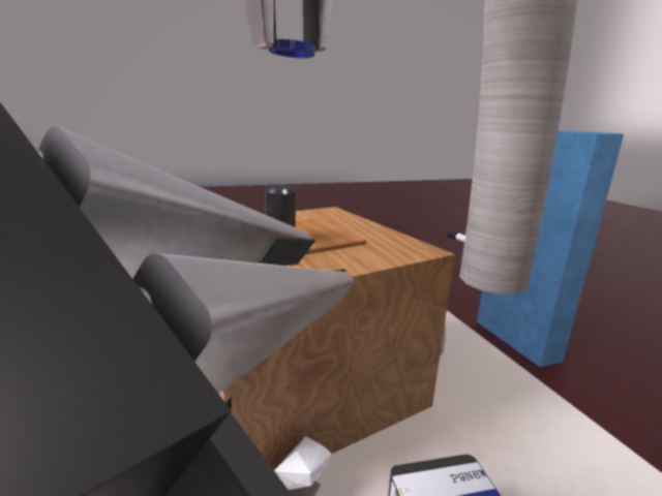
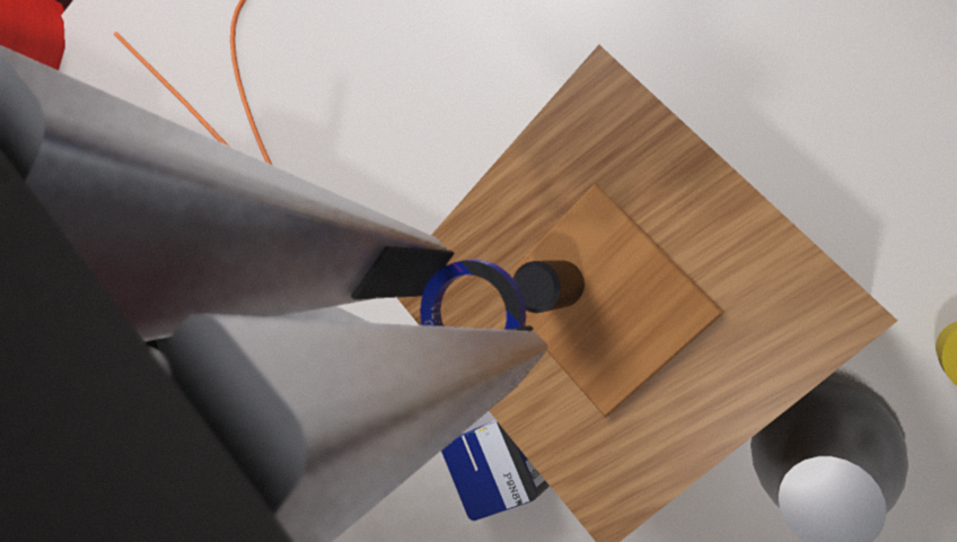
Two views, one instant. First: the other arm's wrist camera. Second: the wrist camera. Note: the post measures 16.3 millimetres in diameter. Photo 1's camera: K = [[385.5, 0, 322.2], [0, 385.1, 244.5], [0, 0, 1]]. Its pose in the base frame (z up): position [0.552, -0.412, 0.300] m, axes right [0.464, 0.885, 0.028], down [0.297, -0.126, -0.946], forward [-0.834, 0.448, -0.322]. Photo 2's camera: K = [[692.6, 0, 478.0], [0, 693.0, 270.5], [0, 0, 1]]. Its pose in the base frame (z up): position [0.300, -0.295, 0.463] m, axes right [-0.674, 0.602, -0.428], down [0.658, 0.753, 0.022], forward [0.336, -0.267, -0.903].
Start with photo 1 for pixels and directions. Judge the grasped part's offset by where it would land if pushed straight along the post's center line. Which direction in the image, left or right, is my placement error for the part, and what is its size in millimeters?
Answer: Right, 6.0 mm
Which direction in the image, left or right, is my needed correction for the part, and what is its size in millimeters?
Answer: Left, 6.0 mm
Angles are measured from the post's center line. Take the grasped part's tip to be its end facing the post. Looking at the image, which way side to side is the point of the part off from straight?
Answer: Left
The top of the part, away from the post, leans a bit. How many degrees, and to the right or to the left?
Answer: 4° to the right
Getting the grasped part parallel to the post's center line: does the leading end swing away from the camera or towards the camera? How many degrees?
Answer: away, 2 deg
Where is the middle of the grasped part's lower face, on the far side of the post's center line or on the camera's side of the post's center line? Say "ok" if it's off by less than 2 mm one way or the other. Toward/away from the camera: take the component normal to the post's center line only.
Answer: far side
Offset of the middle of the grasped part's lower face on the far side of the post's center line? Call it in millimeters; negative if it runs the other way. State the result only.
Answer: 9.9
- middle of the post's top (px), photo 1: (280, 187)
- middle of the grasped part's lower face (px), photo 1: (291, 53)
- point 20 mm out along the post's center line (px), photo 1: (279, 148)
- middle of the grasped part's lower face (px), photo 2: (476, 312)
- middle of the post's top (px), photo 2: (533, 287)
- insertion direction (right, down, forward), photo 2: [0.43, -0.02, 0.90]
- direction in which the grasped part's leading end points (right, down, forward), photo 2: [0.38, -0.07, 0.92]
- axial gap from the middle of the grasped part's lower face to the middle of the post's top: 64.9 mm
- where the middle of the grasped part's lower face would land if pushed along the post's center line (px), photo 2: (569, 295)
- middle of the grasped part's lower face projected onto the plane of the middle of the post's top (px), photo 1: (291, 184)
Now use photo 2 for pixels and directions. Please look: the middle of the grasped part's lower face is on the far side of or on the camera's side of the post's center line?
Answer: camera's side
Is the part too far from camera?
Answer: No
